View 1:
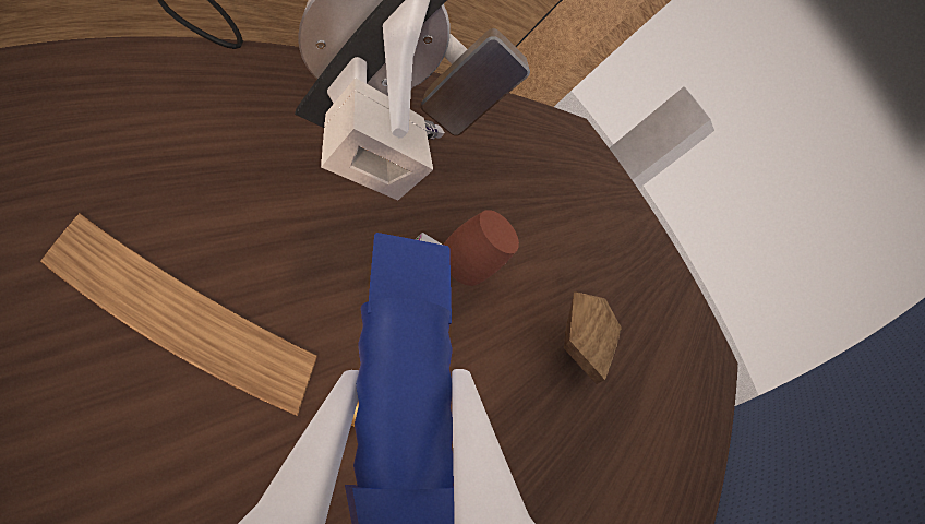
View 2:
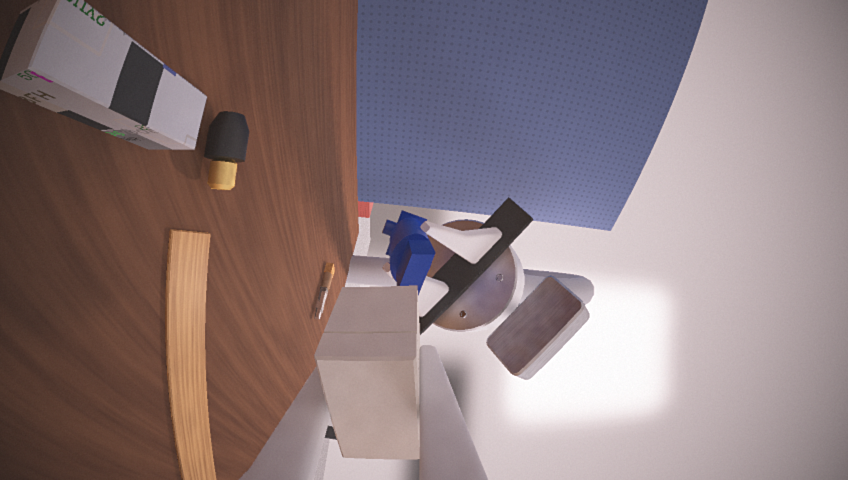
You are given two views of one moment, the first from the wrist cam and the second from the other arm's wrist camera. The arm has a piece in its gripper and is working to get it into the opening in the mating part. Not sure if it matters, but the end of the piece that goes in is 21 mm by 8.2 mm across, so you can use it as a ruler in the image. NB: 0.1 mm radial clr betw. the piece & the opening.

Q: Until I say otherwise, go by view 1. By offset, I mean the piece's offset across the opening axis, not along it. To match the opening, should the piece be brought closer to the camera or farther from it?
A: Farther

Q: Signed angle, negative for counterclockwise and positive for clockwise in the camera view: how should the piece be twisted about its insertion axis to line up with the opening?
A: 23.2°

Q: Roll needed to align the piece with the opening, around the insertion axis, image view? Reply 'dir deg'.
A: cw 23.2

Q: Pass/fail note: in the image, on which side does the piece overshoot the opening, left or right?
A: Right

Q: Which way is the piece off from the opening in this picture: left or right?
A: right

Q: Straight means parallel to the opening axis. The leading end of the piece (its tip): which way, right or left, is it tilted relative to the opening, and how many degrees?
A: Right, 8.0°

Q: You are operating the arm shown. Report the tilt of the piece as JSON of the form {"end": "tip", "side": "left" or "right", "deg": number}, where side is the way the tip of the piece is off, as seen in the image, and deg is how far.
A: {"end": "tip", "side": "right", "deg": 8.0}
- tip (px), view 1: (408, 246)
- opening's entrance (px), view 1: (377, 168)
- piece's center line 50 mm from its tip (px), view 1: (405, 435)
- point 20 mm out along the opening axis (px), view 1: (381, 214)
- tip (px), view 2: (414, 275)
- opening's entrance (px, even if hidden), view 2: (384, 338)
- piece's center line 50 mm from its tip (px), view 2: (407, 242)
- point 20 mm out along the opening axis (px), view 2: (389, 303)
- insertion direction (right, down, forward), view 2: [0.01, 0.34, -0.94]
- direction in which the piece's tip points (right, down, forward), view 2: [0.10, 0.24, -0.97]
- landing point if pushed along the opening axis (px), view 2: (413, 331)
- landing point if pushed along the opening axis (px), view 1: (398, 156)
